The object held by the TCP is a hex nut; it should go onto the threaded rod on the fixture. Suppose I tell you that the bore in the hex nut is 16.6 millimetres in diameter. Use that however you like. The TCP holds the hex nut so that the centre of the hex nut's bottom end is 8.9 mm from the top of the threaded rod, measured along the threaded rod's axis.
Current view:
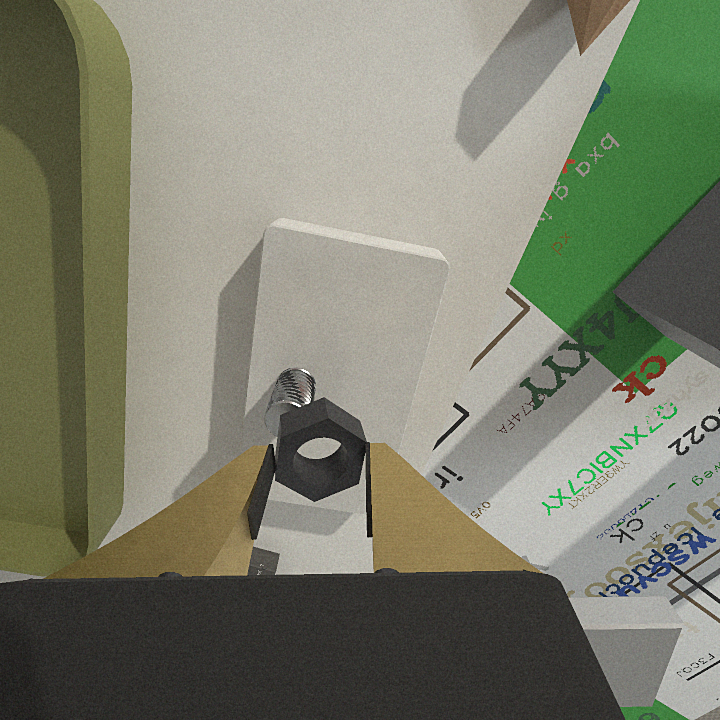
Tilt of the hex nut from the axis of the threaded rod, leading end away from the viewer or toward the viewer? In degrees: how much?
away, 4 degrees

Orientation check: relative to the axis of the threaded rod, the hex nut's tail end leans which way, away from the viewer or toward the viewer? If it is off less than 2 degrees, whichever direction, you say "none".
toward

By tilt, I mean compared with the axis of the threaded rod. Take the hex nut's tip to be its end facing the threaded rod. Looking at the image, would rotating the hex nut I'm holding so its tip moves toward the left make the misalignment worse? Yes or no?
Yes

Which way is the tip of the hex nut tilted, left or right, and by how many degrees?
Left, 9 degrees
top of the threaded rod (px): (286, 421)
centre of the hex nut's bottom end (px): (317, 437)
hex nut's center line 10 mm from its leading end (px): (320, 454)
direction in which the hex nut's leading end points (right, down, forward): [-0.16, -0.38, 0.91]
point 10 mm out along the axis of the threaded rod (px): (281, 437)
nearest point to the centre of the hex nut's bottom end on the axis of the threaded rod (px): (282, 435)
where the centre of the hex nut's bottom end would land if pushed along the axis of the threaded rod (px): (319, 422)
